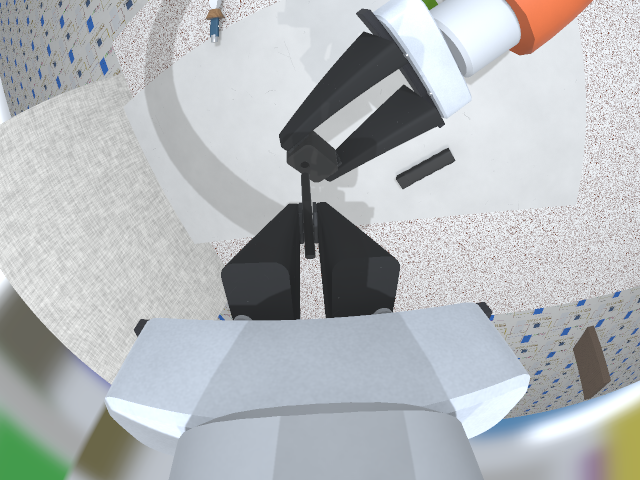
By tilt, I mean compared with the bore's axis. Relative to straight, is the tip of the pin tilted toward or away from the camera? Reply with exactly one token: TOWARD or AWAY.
TOWARD

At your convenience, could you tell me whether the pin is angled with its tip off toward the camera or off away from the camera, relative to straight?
Toward

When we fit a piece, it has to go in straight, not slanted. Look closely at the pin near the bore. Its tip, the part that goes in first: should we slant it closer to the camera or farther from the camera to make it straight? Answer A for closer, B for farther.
B
